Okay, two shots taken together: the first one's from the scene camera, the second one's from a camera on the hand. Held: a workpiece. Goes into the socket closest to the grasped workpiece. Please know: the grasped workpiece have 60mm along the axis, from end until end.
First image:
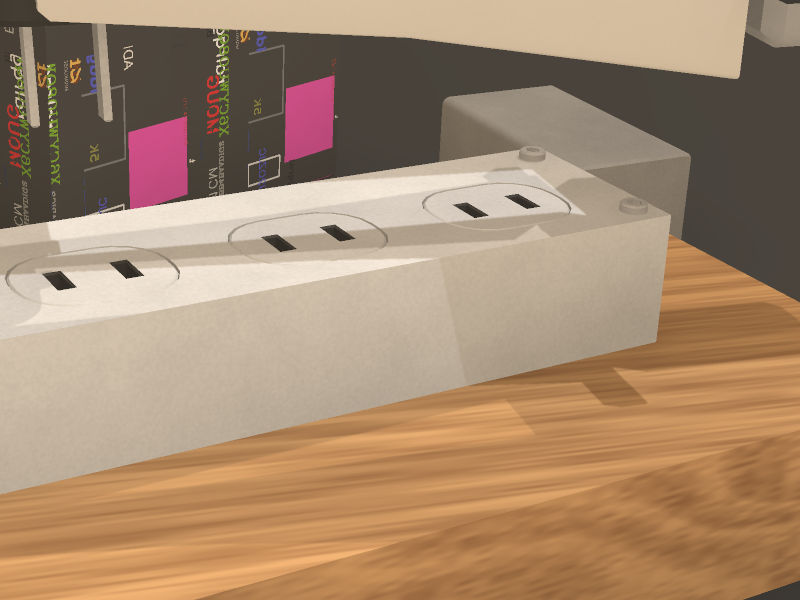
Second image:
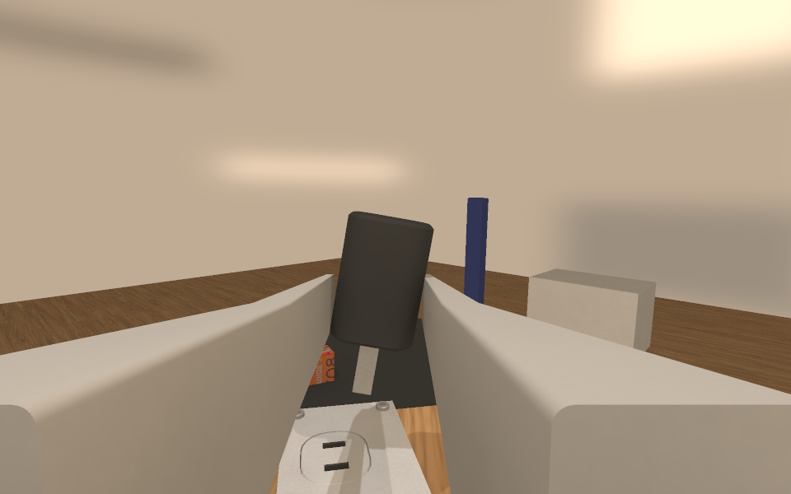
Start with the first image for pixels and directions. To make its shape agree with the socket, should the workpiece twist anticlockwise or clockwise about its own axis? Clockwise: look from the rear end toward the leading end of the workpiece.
Anticlockwise

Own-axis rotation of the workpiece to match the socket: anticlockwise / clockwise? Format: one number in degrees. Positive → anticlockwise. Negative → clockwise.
12

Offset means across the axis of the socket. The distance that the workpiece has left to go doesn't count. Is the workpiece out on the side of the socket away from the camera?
Yes

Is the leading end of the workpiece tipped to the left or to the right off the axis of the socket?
Right

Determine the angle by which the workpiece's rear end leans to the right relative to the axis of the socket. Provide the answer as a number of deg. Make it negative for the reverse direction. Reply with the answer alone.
-3

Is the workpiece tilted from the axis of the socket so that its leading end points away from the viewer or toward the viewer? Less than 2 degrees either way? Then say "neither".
Toward

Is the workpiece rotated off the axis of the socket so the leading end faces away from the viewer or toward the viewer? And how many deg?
9 degrees toward
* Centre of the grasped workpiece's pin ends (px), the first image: (70, 122)
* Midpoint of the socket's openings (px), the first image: (93, 274)
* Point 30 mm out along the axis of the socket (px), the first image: (88, 113)
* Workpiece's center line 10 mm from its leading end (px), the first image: (65, 65)
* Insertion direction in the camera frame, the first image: [-0.05, 0.92, 0.40]
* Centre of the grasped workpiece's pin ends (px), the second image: (362, 385)
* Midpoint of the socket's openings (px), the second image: (335, 455)
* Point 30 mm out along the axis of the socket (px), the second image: (335, 374)
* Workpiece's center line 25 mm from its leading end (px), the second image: (374, 316)
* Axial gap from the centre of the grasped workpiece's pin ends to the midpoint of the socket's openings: 26 mm
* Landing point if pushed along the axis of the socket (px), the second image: (362, 452)
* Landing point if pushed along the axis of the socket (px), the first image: (74, 255)

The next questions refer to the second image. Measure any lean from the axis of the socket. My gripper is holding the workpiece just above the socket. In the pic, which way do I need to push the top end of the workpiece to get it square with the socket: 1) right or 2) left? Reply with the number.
2
